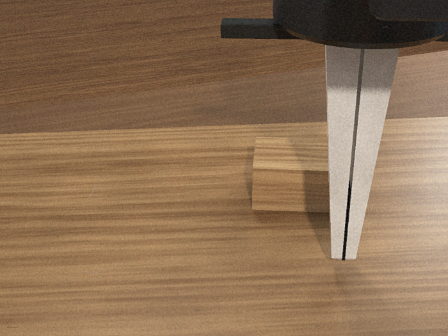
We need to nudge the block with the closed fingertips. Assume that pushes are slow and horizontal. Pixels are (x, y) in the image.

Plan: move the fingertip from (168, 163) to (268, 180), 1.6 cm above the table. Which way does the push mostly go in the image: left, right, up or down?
right

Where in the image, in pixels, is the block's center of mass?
(299, 173)

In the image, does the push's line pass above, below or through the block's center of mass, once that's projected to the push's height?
Below it

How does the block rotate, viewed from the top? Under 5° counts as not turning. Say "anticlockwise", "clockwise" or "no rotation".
anticlockwise
